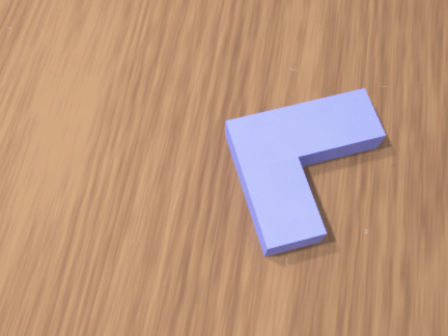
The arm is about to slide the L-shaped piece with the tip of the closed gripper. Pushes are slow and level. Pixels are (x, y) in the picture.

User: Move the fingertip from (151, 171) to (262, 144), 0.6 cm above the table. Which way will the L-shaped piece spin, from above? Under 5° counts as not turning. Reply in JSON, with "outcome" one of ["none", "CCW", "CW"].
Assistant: {"outcome": "CW"}
